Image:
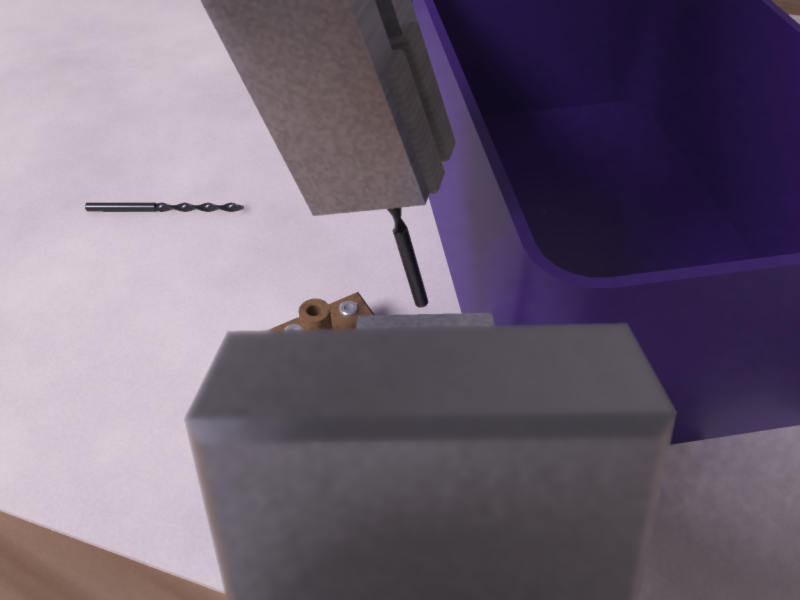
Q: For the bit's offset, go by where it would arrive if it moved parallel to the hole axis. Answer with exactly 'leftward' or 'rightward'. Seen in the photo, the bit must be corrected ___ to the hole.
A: leftward
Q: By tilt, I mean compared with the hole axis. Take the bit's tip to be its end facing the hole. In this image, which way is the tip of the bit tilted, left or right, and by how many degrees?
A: Right, 11.2 degrees
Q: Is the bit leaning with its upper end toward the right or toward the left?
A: Its upper end is leaning toward the left.
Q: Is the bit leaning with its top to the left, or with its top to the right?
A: Top to the left
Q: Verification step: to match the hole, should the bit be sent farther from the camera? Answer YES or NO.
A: YES
